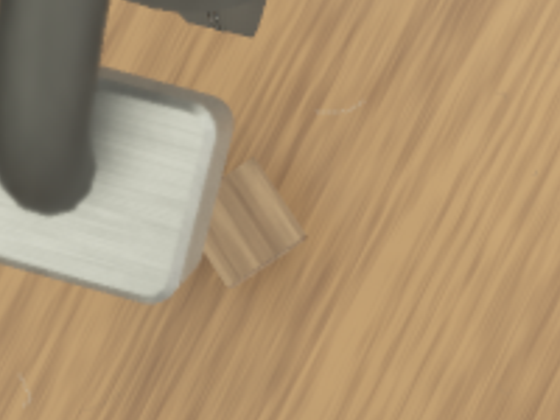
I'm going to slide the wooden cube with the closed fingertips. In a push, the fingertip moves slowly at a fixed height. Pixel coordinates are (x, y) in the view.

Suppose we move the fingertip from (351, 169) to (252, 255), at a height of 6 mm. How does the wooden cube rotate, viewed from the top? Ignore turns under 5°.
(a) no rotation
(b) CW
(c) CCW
b
